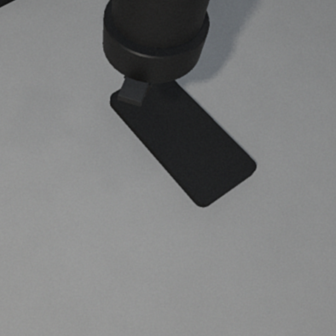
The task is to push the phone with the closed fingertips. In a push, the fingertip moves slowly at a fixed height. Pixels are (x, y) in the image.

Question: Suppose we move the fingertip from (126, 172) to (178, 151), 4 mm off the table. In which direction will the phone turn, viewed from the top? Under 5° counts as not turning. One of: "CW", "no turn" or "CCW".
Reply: CCW

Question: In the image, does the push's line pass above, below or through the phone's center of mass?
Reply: Below it

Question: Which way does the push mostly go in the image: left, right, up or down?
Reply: right
